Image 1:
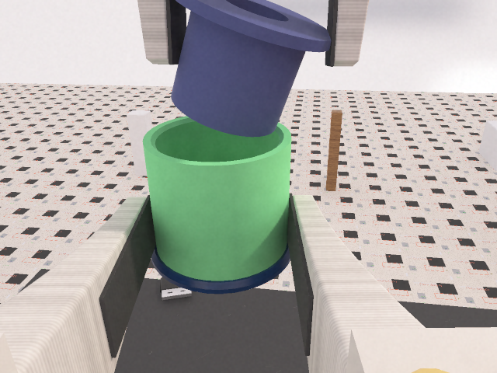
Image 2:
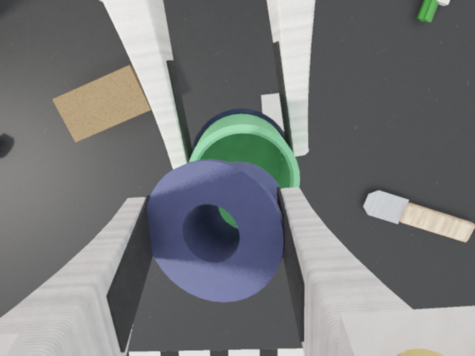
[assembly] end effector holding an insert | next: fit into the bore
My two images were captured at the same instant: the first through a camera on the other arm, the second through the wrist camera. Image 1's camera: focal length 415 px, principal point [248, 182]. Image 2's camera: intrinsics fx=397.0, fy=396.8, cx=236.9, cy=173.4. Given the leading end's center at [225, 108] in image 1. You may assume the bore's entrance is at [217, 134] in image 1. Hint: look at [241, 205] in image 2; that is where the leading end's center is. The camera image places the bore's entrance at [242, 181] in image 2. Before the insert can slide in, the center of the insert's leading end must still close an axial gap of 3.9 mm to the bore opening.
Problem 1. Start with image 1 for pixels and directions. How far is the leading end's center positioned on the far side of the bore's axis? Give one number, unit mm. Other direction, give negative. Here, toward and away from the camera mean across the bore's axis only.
+5
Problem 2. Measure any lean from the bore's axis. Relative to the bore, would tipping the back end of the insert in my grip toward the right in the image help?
No
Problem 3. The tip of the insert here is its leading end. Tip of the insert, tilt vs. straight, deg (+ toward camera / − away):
-6°
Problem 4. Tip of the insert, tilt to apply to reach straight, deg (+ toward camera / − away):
6°
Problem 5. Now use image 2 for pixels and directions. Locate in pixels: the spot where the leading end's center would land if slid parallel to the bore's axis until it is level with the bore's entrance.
[241, 200]
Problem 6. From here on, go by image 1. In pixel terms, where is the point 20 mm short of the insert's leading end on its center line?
[254, 14]
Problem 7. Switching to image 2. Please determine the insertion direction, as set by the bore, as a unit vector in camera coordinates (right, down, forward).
[-0.01, -0.25, 0.97]
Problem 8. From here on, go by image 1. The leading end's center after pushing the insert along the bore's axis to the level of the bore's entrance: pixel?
[225, 126]
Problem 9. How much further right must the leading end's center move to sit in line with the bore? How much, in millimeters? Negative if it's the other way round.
-2
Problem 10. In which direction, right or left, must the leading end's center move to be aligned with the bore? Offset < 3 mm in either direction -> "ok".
ok
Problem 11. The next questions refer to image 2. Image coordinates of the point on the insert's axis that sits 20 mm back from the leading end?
[212, 232]
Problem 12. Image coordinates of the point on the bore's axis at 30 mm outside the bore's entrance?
[245, 223]
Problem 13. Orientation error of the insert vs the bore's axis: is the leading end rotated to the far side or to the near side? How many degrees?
far side, 3 degrees
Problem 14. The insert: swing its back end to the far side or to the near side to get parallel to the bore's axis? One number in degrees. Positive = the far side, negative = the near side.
+3
